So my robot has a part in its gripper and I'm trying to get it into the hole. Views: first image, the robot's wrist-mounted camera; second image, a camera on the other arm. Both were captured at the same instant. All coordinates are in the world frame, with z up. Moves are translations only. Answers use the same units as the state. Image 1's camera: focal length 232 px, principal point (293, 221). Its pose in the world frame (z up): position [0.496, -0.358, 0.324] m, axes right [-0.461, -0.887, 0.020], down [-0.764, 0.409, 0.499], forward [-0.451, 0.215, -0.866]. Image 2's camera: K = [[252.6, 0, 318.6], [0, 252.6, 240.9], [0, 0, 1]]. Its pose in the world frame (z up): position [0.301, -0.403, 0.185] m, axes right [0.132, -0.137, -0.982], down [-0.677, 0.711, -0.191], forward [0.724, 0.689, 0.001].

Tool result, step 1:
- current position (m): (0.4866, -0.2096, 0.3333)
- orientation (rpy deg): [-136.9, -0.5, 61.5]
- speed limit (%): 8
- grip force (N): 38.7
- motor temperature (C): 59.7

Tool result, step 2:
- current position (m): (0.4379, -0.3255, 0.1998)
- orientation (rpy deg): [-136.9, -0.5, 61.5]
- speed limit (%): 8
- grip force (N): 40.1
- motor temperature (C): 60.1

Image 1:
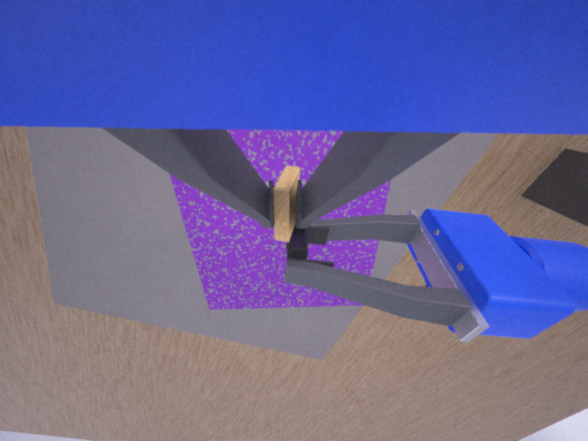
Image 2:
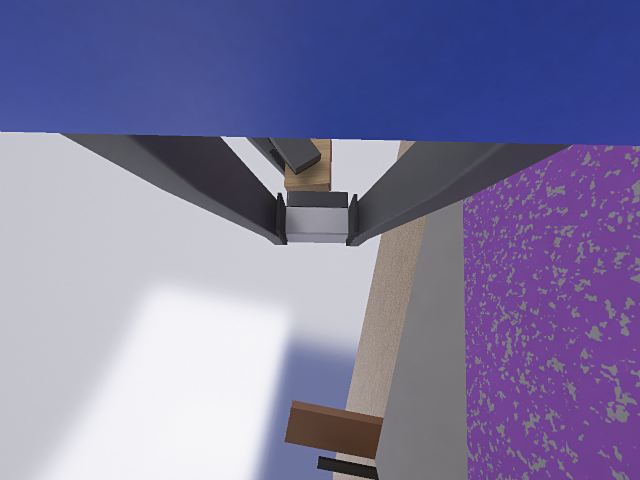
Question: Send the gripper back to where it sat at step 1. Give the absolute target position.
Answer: (0.4866, -0.2096, 0.3333)
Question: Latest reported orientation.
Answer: [-136.9, -0.5, 61.5]
